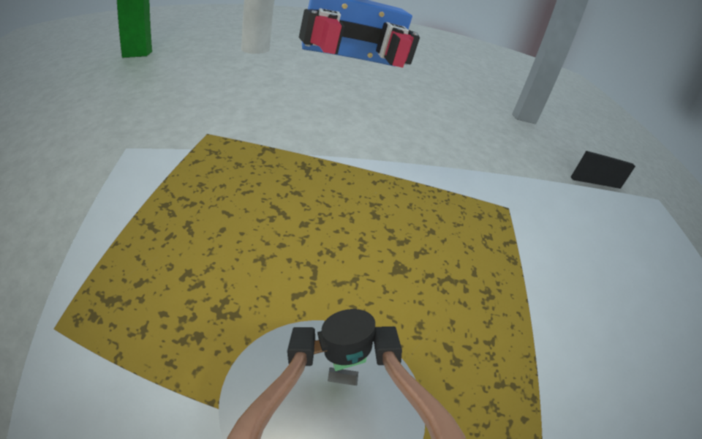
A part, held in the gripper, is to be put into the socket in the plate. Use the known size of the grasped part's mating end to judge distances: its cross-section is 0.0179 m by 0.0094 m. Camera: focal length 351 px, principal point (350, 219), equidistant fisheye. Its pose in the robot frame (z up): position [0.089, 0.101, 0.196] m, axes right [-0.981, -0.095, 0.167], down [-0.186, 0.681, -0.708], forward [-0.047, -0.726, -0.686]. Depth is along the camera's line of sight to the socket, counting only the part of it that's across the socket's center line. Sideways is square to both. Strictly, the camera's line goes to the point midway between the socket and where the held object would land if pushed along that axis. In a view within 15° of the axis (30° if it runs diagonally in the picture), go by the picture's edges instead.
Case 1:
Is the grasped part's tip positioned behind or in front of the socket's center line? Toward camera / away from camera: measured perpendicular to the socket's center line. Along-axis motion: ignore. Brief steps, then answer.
Lower end at (348, 359), socket at (343, 376)
Gap along the axis ≈ 21.3 mm
Pushed straight in, it lands at (342, 373)
Its miss has a component of 3.0 px away from the viewer
Scale that way ≈ 1.49 px/mm
Offset = 3.0 / 1.49 = 2.0 mm
=> Behind
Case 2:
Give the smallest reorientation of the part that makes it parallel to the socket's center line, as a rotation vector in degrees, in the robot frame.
[0, -9, 0]
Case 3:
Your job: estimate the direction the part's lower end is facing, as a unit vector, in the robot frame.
[-0.16, -0.01, -0.99]
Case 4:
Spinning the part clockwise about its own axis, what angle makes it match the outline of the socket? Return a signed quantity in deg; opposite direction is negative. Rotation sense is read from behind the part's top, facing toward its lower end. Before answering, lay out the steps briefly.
Across its lower end, its midline runs from (333, 363) to (362, 355)
Matched to the socket, that would run from (333, 358) to (363, 361)
So it's rolled about 23° anticlockwise
=> 23
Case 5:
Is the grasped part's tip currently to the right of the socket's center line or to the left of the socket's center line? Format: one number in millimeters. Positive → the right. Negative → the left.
-1.2
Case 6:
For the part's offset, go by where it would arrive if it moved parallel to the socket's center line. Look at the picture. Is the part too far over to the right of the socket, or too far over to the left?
left
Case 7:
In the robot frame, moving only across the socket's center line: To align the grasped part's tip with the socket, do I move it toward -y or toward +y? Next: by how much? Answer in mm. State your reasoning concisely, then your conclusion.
Move to the right ≈ 1.2 mm, along [-0.96, 0.27, 0.00]
Move away from the viewer ≈ -2.0 mm, along [-0.27, -0.96, 0.00]
y: 1.2 × 0.27 + -2.0 × -0.96 = 2.2 mm
=> +y, 2.2 mm
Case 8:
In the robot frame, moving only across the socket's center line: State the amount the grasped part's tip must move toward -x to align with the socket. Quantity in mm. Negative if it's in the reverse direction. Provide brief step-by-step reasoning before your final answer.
Move to the right ≈ 1.2 mm, along [-0.96, 0.27, 0.00]
Move away from the viewer ≈ -2.0 mm, along [-0.27, -0.96, 0.00]
x: 1.2 × -0.96 + -2.0 × -0.27 = -0.6 mm
=> 0.6
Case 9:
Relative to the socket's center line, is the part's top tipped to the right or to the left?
Left
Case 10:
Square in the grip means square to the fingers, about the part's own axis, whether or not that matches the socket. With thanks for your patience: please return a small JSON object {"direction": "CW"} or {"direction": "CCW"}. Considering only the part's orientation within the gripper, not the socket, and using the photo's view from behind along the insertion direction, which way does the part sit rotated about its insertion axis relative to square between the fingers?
{"direction": "CCW"}
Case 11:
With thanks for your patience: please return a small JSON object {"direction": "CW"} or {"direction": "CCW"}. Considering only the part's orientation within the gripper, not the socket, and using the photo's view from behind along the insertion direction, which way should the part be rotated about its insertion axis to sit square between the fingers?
{"direction": "CW"}
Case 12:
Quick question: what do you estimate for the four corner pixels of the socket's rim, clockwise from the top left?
(329, 367), (358, 371), (357, 385), (327, 381)
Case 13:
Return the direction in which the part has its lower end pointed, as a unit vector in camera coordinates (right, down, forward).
[-0.01, 0.72, 0.69]
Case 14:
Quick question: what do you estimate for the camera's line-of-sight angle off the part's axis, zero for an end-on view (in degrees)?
23 degrees
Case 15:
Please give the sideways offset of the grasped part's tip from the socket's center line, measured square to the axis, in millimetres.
2.3 mm
